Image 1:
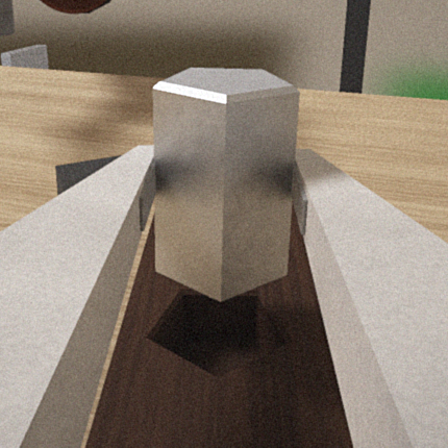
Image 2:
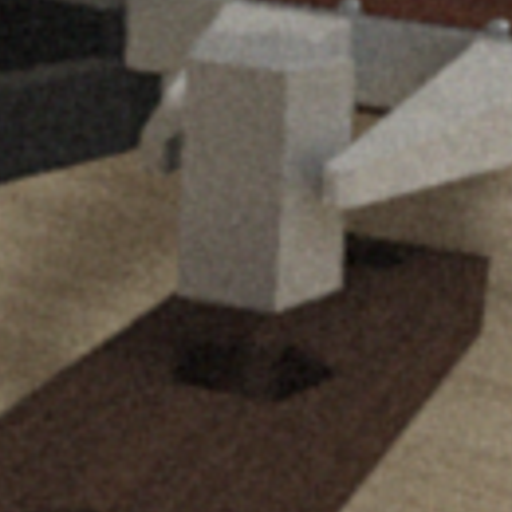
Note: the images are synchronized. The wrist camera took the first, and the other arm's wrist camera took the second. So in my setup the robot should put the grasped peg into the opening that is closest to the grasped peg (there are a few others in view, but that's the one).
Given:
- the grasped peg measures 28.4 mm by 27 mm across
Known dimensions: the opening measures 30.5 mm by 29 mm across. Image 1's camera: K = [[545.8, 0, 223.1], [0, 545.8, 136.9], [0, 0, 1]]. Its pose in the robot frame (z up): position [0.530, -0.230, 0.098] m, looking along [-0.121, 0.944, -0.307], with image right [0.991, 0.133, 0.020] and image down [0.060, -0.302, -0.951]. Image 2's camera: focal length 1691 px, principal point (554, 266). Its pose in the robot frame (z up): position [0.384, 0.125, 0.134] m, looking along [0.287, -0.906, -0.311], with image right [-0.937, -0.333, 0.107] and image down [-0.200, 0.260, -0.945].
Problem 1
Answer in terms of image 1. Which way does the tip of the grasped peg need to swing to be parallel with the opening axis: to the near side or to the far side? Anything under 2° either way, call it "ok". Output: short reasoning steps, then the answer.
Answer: Tip at (221, 266)
30 mm back along its center line: (224, 139)
If it were straight, that would be at (224, 139)
The difference has a component of 0.2 px to the near side
At about 1.5 px/mm, that's 0.2 / 1.5 = 0.1 mm
Its back end leans asin(0.1 / 30) = 0° that way
So: ok
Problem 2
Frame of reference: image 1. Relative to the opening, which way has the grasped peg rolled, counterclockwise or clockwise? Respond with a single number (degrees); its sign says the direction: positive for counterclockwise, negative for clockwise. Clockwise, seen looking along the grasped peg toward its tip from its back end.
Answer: 0
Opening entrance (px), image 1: (219, 324)
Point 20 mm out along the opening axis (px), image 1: (221, 247)
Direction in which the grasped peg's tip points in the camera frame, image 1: [-0.03, 0.95, 0.31]
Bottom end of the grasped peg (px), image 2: (252, 288)
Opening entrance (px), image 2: (250, 365)
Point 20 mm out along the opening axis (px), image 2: (256, 258)
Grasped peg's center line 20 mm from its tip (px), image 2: (258, 177)
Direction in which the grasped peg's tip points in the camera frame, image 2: [-0.10, 0.95, 0.31]
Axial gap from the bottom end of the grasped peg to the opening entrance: 14.7 mm
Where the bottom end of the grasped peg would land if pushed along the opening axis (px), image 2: (248, 366)
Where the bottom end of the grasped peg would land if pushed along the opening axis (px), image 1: (220, 321)
